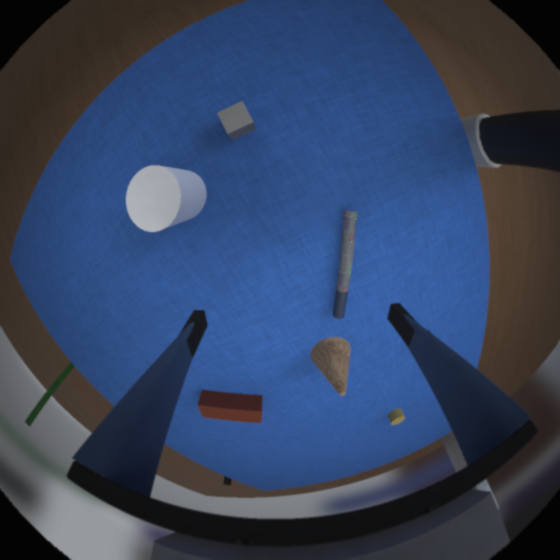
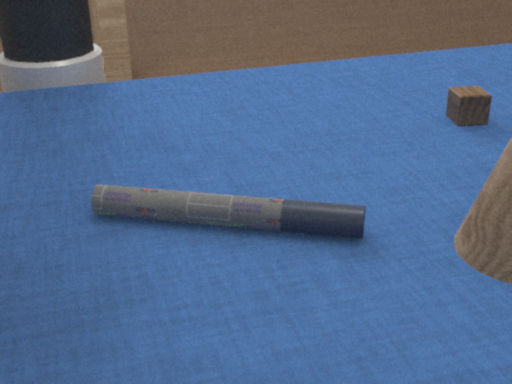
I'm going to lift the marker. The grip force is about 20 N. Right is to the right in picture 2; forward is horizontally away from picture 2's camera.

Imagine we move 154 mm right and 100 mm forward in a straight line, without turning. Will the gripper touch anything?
No
